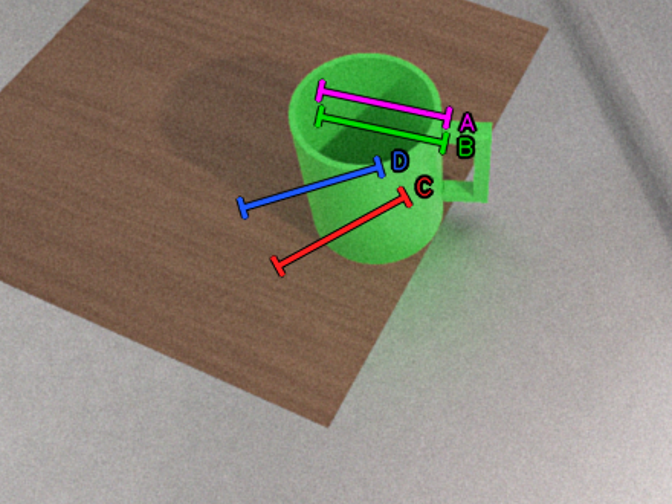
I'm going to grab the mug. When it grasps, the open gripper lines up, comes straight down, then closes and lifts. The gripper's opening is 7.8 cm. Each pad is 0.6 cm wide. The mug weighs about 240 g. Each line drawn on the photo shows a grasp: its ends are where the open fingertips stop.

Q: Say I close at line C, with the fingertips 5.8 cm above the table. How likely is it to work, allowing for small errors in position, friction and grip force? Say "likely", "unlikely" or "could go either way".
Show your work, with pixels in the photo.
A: Open fingertips: [277, 266] and [404, 197]
Way in: a finger hits the mug at [403, 158].
Answer: unlikely
